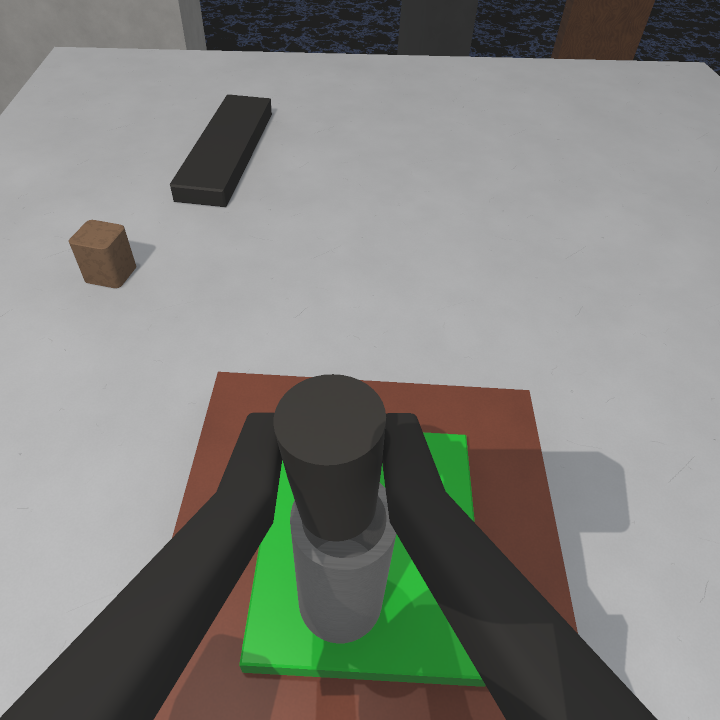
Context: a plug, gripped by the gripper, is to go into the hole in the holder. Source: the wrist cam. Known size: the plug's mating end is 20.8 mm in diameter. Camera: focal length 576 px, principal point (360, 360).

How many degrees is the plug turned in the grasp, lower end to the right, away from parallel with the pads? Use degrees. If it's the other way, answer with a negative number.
3

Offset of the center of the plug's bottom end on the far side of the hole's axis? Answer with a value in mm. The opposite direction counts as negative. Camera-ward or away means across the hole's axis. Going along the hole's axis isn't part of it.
0.0

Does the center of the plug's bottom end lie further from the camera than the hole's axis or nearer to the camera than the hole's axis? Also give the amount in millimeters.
0.0 mm

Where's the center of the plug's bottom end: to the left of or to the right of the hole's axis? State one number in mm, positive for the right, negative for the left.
-1.8

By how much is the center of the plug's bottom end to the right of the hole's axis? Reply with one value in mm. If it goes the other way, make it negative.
-1.8

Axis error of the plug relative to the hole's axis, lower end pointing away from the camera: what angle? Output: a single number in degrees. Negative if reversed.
0

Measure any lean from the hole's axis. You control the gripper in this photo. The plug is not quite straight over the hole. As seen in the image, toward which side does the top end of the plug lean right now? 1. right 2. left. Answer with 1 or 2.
2

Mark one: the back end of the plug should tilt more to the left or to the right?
right
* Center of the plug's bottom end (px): (337, 504)
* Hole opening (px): (344, 516)
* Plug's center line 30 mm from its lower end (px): (331, 432)
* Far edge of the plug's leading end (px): (338, 471)
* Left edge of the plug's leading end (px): (298, 504)
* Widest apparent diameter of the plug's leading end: 77 px
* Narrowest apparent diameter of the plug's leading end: 70 px
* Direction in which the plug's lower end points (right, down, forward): [0.01, 0.67, 0.74]
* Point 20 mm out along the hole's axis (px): (346, 475)
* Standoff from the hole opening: 6.2 mm
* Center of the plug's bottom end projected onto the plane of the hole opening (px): (337, 516)
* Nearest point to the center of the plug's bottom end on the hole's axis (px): (344, 504)
